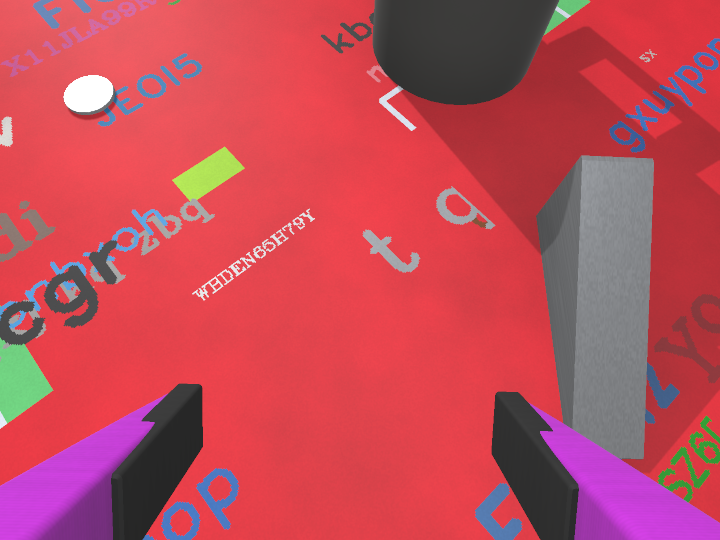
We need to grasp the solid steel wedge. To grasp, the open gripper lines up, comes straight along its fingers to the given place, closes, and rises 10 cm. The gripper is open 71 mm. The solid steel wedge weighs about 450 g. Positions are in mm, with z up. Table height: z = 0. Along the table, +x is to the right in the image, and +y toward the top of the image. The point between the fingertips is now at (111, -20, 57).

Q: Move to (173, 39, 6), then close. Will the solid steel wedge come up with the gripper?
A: No.

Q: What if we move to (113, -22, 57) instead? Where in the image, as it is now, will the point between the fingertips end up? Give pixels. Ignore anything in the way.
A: (358, 430)

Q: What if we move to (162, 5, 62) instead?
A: (548, 318)

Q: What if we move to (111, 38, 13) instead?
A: (349, 272)

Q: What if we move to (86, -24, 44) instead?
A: (256, 442)
